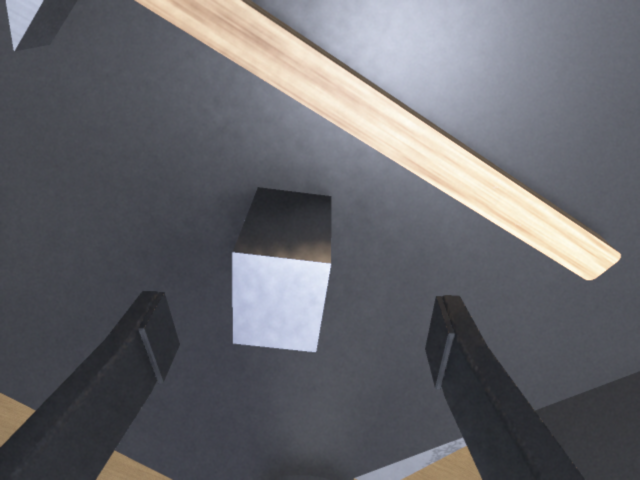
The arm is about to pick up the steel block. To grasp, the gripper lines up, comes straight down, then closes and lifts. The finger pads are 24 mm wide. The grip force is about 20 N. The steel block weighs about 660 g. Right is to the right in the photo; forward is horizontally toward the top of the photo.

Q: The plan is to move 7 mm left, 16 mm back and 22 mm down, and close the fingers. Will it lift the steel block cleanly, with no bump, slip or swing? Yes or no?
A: Yes

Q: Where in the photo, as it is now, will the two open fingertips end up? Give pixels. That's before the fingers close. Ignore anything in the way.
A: (184, 308) and (395, 312)

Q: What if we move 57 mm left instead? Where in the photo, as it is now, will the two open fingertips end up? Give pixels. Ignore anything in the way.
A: (4, 315) and (254, 319)

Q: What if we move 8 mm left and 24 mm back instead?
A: (165, 365) and (397, 370)
